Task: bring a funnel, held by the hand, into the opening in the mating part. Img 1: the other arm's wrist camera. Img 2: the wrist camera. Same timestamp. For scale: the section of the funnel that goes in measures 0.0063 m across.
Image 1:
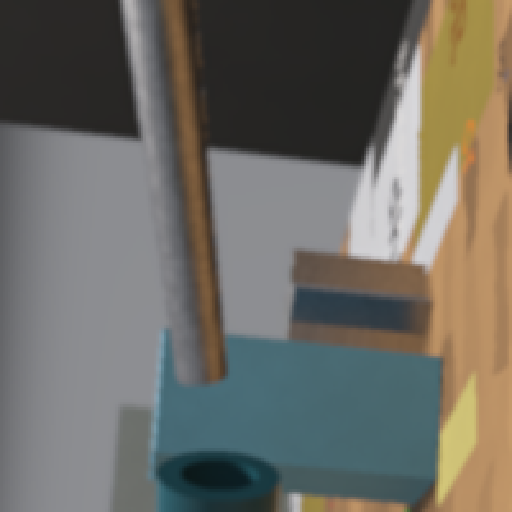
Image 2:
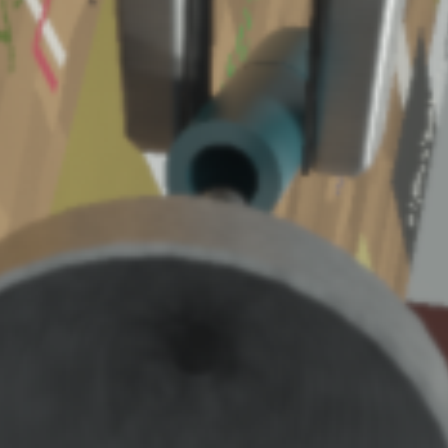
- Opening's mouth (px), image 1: (218, 474)
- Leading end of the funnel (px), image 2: (221, 213)
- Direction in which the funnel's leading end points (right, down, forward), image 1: [0.07, 0.88, 0.47]
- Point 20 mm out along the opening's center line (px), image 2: (180, 237)
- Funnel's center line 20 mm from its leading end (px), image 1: (178, 167)
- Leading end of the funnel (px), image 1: (202, 376)
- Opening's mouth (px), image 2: (222, 179)
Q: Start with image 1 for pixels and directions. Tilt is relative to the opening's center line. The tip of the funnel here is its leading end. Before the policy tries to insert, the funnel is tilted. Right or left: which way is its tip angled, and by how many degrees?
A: Right, 8 degrees
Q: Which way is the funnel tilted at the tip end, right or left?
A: Right
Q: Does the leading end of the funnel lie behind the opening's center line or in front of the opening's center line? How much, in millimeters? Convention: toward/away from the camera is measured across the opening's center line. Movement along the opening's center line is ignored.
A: 0.4 mm behind
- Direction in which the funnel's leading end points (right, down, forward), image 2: [0.01, -0.39, 0.92]
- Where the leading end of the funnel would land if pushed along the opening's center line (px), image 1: (199, 472)
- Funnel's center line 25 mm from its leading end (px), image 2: (205, 300)
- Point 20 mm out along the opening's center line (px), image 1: (226, 279)
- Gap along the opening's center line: 10.2 mm
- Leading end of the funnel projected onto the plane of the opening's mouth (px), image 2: (240, 184)
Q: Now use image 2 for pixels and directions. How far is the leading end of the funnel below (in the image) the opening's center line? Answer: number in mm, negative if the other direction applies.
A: 0.5
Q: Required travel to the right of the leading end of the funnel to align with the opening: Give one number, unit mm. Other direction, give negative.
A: -1.9
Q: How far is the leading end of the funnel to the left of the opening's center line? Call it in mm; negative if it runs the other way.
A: -1.9
